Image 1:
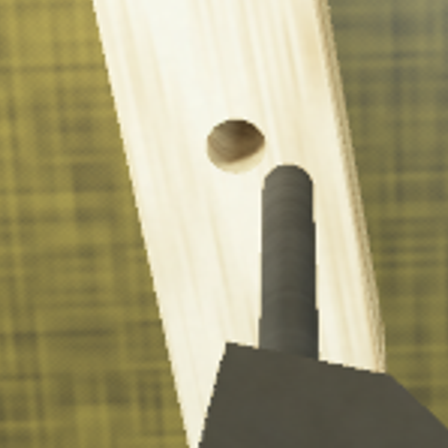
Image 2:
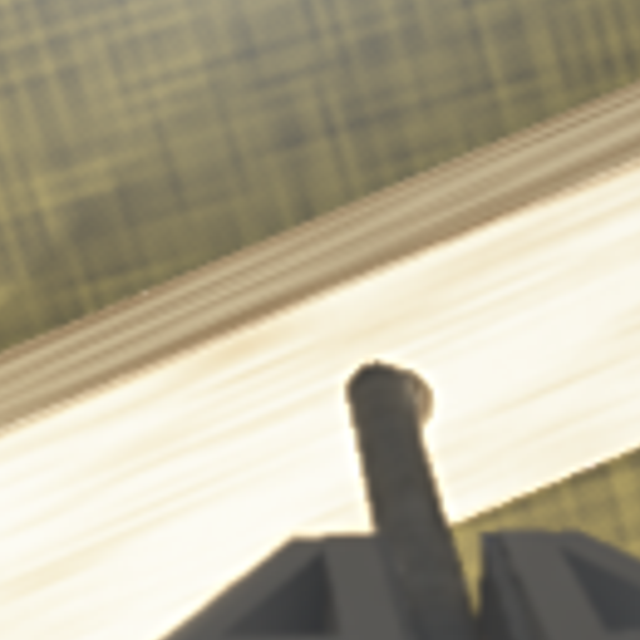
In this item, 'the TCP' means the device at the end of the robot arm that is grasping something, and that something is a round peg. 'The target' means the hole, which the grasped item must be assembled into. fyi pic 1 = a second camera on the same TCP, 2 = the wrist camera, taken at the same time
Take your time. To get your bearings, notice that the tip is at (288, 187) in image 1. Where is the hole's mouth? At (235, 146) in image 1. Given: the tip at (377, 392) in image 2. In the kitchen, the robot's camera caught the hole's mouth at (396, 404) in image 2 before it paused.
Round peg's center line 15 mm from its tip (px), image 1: (288, 276)
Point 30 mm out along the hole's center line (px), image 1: (228, 326)
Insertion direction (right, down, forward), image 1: [0.00, -0.33, 0.95]
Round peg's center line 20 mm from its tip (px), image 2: (403, 499)
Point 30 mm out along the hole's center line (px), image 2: (446, 563)
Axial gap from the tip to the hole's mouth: 1.03 cm
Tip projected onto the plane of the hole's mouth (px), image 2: (364, 347)
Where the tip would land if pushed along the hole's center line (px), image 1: (287, 133)
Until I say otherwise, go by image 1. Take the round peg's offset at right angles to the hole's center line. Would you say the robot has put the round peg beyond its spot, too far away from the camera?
No
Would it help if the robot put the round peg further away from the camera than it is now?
Yes
